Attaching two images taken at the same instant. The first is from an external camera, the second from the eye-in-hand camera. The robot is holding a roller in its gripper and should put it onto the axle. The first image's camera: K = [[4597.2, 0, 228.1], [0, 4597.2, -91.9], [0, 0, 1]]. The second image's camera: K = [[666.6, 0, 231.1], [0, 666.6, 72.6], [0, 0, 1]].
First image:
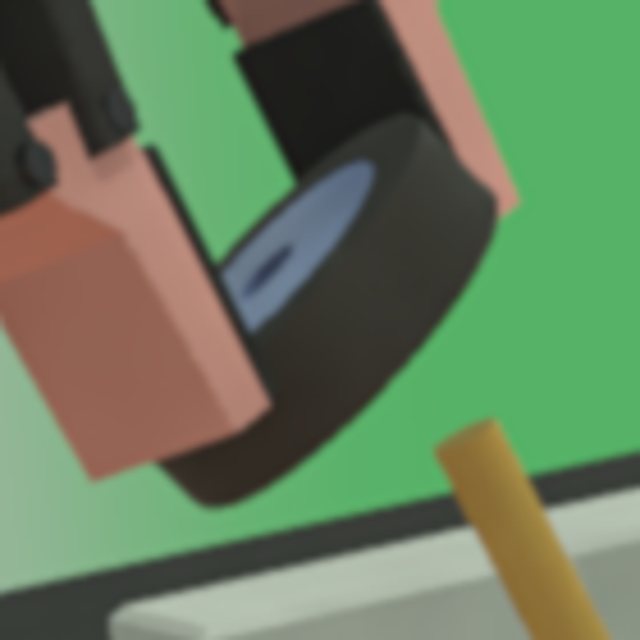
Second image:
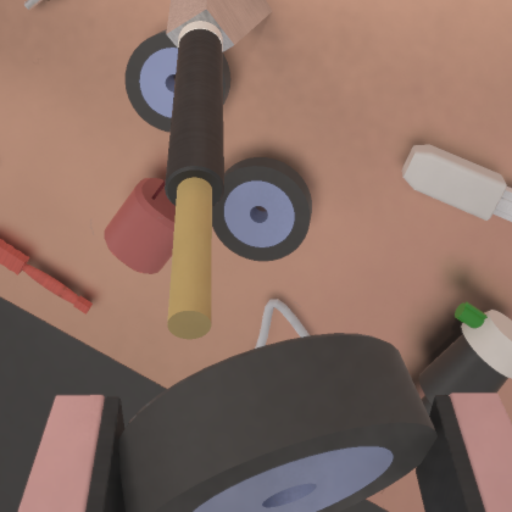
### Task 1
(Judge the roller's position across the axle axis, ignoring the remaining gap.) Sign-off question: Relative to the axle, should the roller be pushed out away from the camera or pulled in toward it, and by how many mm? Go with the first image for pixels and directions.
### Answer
Out away from the camera, 9.9 mm

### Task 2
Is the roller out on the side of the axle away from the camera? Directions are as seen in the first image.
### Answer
No

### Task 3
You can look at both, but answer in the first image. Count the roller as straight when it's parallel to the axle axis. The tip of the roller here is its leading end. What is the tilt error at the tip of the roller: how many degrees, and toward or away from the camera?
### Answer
5° away from the camera

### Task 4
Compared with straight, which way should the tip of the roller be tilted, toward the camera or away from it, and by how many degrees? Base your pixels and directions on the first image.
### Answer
Toward the camera, 5°

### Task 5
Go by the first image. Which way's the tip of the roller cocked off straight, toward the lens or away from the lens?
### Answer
Away

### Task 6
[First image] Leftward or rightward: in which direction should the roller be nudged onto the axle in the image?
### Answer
Rightward

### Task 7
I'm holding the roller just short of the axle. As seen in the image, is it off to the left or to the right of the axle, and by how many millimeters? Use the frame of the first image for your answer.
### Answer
To the left, 6.7 mm

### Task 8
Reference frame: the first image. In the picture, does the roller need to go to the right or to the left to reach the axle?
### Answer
It needs to go to the right.

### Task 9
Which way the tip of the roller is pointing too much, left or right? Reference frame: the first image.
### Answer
It points too much to the right.
